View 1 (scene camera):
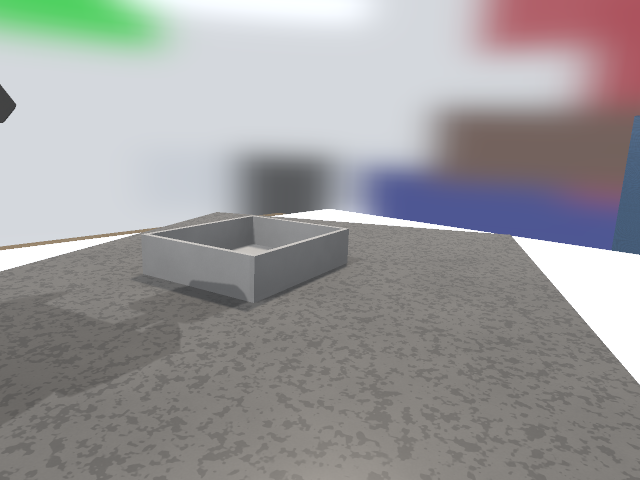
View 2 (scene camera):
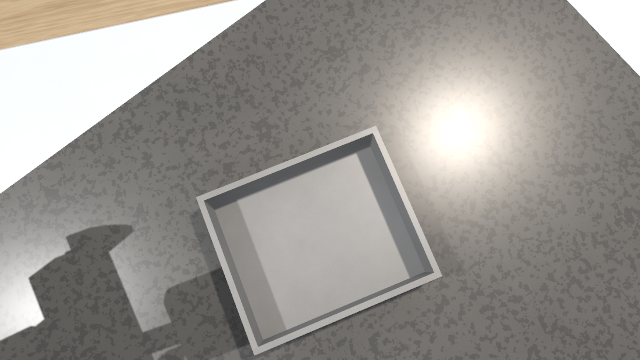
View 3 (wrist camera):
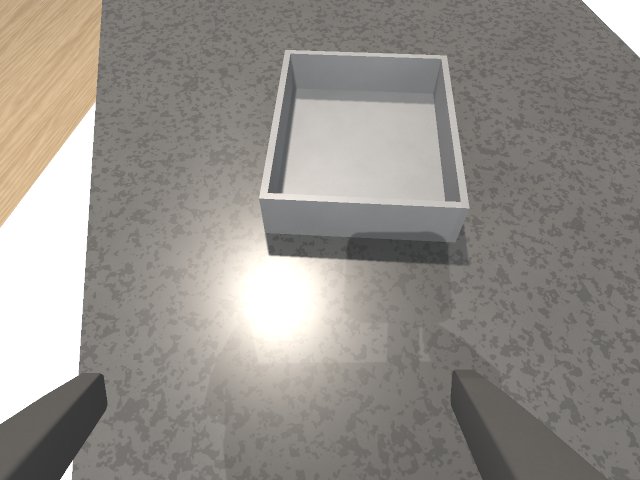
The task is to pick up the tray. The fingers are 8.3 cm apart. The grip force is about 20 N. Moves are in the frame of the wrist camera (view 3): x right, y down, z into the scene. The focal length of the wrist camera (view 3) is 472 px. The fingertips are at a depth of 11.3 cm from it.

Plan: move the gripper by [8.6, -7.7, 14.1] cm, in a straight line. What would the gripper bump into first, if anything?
Nothing

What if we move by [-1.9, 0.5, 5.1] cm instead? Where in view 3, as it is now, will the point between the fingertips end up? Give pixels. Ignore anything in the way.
[236, 356]

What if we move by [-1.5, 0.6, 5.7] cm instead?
[250, 356]

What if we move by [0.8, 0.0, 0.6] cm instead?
[311, 380]
